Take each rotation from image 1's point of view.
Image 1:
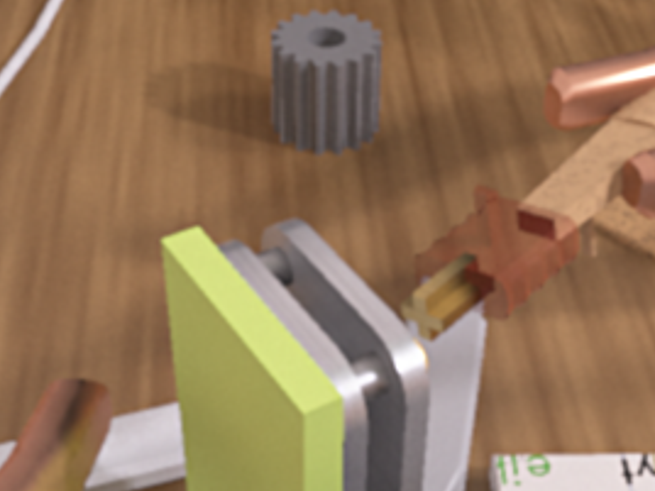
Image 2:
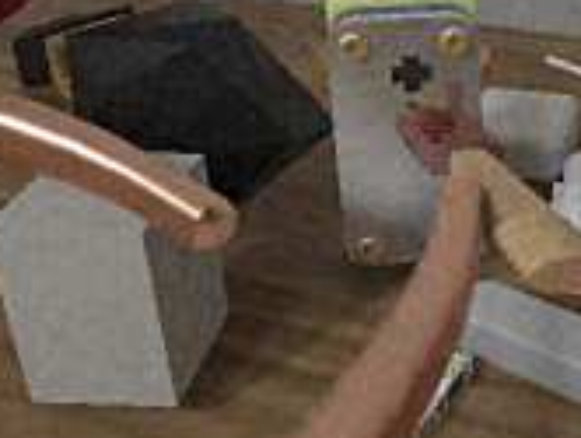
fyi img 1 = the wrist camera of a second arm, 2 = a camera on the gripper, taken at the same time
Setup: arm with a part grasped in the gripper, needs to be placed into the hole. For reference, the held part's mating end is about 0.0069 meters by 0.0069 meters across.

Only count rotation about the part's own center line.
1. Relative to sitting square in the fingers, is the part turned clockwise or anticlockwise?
anticlockwise

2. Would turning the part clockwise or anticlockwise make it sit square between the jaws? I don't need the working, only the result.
clockwise
